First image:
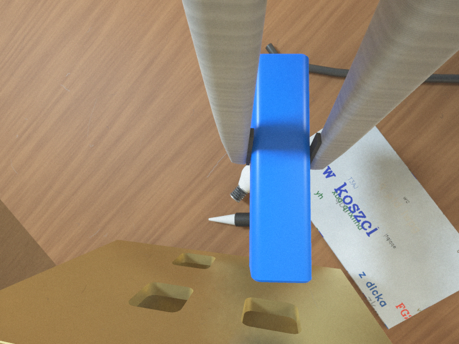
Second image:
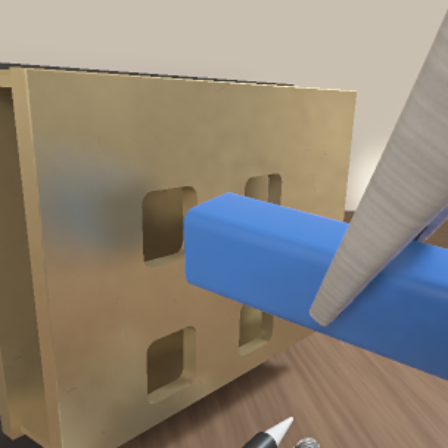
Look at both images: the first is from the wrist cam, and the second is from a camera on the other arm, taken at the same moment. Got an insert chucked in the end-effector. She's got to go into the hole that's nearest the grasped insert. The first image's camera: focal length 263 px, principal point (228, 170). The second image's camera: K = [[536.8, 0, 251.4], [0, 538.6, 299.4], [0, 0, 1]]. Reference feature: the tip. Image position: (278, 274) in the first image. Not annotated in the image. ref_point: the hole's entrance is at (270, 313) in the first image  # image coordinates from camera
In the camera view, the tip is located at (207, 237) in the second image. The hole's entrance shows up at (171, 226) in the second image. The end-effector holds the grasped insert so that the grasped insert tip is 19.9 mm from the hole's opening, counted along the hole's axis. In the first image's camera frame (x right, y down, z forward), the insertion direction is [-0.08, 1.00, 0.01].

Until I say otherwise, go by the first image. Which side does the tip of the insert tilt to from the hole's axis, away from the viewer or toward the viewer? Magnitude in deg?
toward, 4.5°

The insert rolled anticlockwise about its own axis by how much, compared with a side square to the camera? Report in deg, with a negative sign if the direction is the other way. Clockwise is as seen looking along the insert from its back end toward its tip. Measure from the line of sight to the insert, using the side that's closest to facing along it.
8.8

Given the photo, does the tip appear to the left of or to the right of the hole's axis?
right

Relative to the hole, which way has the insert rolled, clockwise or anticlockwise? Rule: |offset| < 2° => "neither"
anticlockwise

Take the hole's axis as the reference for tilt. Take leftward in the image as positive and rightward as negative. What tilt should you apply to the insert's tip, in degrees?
4.5°
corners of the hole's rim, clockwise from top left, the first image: (245, 296), (297, 304), (302, 335), (239, 324)
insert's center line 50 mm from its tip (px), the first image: (277, 172)
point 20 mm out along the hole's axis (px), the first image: (273, 273)
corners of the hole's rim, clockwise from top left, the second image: (141, 192), (197, 184), (196, 255), (143, 270)
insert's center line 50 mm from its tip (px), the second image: (339, 278)
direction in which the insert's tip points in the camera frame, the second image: [-0.83, -0.30, 0.47]
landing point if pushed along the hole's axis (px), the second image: (167, 227)
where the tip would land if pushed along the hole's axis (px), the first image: (274, 314)
